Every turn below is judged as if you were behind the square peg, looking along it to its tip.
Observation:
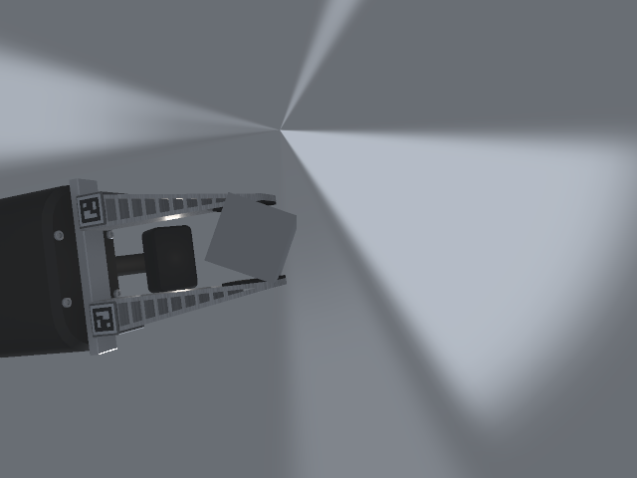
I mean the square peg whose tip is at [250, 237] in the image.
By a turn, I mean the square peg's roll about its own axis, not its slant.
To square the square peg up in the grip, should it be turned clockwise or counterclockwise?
clockwise
